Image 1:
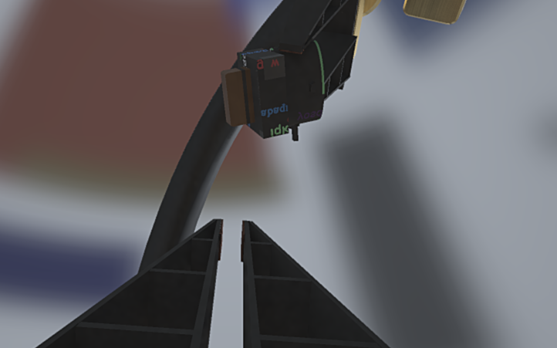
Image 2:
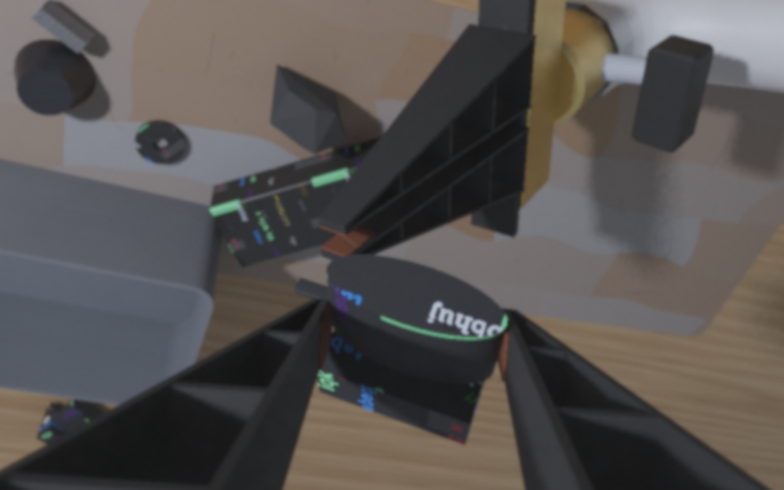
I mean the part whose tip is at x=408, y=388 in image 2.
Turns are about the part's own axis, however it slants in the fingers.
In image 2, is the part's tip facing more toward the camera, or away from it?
away

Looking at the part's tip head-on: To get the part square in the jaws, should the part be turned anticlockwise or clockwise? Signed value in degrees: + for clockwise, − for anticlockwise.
17

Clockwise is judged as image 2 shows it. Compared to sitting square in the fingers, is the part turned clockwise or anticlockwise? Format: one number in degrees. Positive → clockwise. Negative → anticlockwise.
17

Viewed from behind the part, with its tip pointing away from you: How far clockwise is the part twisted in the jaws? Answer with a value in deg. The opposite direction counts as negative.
17

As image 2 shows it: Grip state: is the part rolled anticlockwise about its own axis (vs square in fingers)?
no
